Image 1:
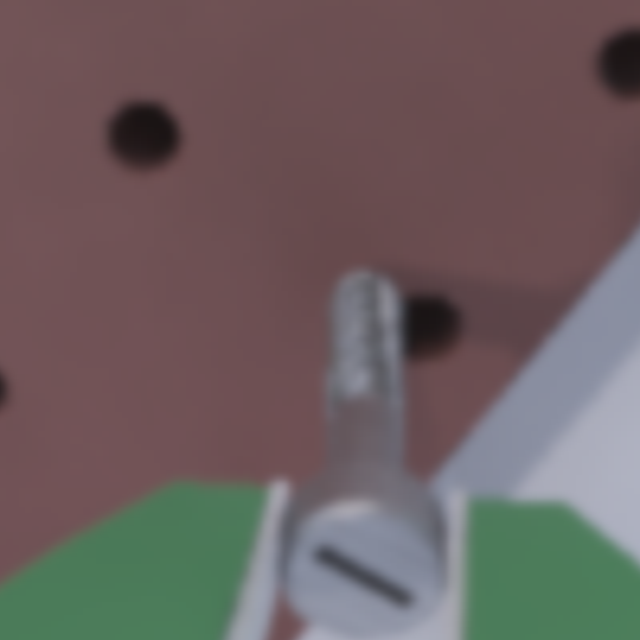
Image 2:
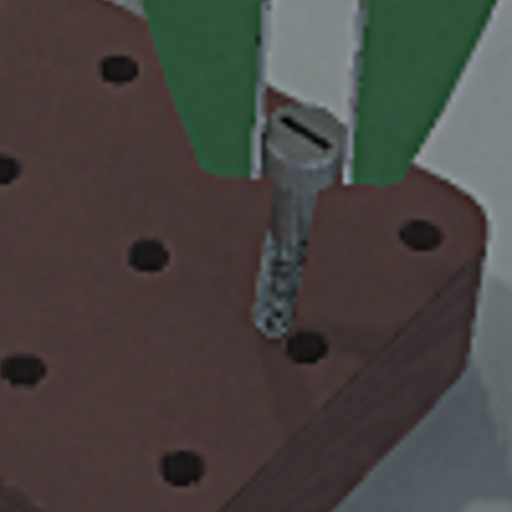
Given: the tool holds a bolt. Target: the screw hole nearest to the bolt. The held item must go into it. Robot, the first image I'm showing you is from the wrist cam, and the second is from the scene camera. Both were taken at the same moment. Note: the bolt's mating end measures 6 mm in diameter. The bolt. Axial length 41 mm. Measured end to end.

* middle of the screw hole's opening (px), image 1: [426, 329]
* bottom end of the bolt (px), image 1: [365, 302]
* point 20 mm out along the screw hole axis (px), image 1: [417, 427]
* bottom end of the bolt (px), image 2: [272, 321]
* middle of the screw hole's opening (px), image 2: [306, 346]
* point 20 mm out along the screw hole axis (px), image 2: [314, 250]
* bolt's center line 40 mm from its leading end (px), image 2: [304, 139]
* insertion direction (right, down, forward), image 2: [0.00, 0.59, 0.81]
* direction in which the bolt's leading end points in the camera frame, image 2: [-0.06, 0.51, 0.86]
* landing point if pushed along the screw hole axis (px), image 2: [271, 328]
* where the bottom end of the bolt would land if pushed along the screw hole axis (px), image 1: [366, 295]

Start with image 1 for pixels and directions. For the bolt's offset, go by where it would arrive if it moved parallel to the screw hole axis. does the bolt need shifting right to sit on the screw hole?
yes

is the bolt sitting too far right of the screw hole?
no

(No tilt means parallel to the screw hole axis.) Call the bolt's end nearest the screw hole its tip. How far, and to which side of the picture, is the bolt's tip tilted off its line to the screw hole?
4° to the left

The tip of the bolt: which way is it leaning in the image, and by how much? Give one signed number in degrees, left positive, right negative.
4°

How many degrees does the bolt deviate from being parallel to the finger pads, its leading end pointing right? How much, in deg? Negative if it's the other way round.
-4

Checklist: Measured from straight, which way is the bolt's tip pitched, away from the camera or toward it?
The tip is pitched 5° toward the camera.

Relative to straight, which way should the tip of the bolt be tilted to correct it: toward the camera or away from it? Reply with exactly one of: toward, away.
away

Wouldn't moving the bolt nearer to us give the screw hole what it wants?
No

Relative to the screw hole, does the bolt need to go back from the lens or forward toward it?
Back from the lens, 2.5 mm.
